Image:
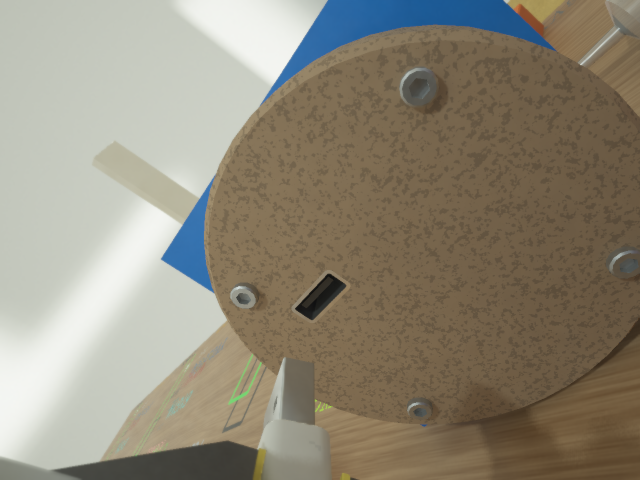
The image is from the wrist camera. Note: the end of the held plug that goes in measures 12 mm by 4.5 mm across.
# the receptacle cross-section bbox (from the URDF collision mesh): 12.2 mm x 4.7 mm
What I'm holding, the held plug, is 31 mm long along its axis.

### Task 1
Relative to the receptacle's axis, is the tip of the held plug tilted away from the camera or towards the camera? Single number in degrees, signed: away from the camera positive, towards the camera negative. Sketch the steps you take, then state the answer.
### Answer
Tip at [288, 389]
10 mm back along its center line: [285, 449]
If it were straight, that would be at [274, 451]
The difference has a component of 3.6 px towards the camera
At about 4.91 px/mm, that's 3.6 / 4.91 = 0.7 mm
Its tail end leans asin(0.7 / 10) = 4° that way, so its tip points away from the camera
=> 4

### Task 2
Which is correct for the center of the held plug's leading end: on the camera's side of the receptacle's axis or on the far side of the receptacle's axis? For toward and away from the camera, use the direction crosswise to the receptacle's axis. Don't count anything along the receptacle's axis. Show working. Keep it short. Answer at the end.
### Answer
Tip at [288, 389], receptacle at [320, 297]
Gap along the axis ≈ 27.7 mm
Pushed straight in, it lands at [313, 282]
Its miss has a component of 13.2 px towards the camera
Scale that way ≈ 3.96 px/mm
Offset = 13.2 / 3.96 = 3.3 mm
=> camera's side

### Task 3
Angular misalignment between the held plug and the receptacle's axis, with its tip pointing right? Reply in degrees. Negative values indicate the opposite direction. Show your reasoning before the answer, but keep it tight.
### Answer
Tip at [288, 389]
10 mm back along its center line: [285, 449]
If it were straight, that would be at [274, 451]
The difference has a component of 10.3 px right
At about 7.9 px/mm, that's 10.3 / 7.9 = 1.3 mm
Its tail end leans asin(1.3 / 10) = 7° that way, so its tip points left
=> -7

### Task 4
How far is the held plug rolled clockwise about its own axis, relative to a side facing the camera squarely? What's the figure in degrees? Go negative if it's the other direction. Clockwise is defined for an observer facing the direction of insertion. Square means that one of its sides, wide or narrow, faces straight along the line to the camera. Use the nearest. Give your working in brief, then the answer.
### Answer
Across its tip, its midline runs from [273, 386] to [303, 392]
Square to the camera, that would run from [273, 388] to [303, 389]
So it's rolled about 12° clockwise
=> 12

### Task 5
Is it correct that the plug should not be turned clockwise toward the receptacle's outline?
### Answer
No

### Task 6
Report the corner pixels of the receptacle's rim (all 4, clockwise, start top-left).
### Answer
[328, 272], [347, 285], [312, 320], [294, 309]

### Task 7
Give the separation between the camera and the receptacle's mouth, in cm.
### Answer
9.0 cm

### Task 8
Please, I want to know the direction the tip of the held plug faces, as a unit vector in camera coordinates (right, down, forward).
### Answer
[-0.02, -0.44, 0.90]

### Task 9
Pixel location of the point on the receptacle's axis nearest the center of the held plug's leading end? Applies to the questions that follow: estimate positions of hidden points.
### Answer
[298, 407]
